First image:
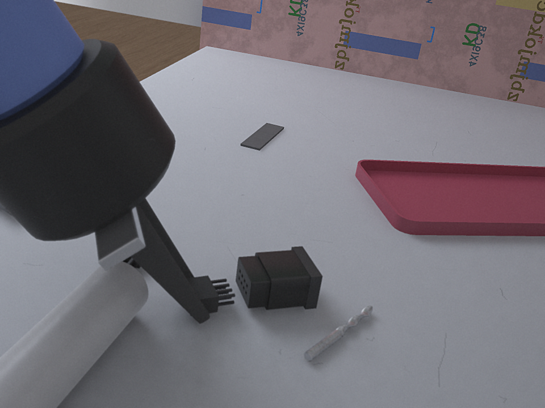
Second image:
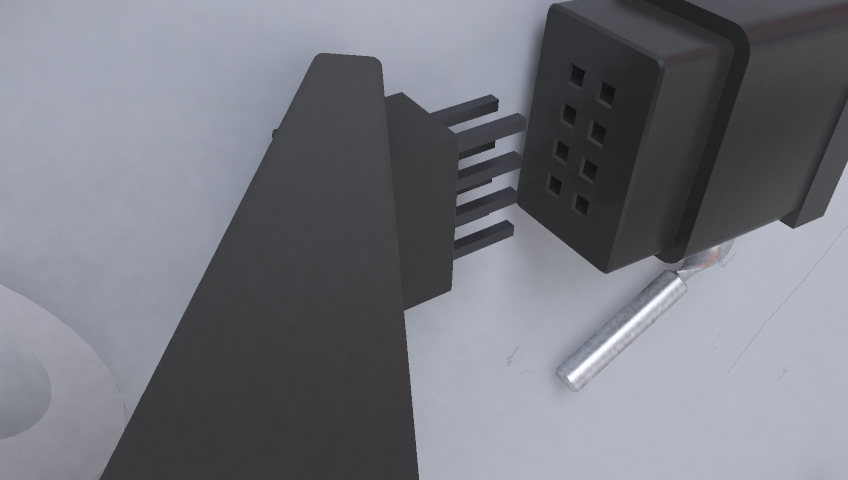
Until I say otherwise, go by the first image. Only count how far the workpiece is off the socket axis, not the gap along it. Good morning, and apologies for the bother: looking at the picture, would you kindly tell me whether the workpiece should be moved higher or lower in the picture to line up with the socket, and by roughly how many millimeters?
Higher, by 5 mm

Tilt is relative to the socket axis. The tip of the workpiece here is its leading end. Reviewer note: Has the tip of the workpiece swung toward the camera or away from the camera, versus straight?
The tip has swung 3° away from the camera.

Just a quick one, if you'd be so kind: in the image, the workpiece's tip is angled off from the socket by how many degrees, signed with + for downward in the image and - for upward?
-3°

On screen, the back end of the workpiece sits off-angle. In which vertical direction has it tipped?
Down
